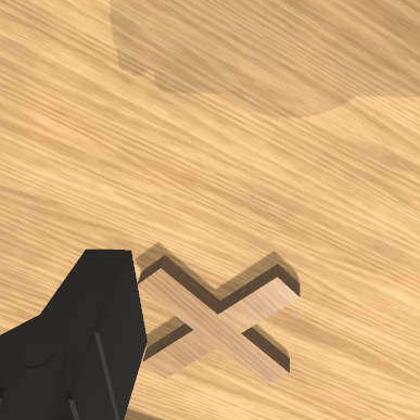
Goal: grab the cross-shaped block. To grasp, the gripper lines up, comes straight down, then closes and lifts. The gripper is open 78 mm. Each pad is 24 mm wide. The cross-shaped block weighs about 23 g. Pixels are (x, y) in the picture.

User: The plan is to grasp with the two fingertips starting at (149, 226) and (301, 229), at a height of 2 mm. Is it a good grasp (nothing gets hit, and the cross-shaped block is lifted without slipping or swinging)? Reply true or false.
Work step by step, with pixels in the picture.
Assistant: Way in: clear.
Between the pads: nothing. They close 8 mm to the side of it.
Answer: false
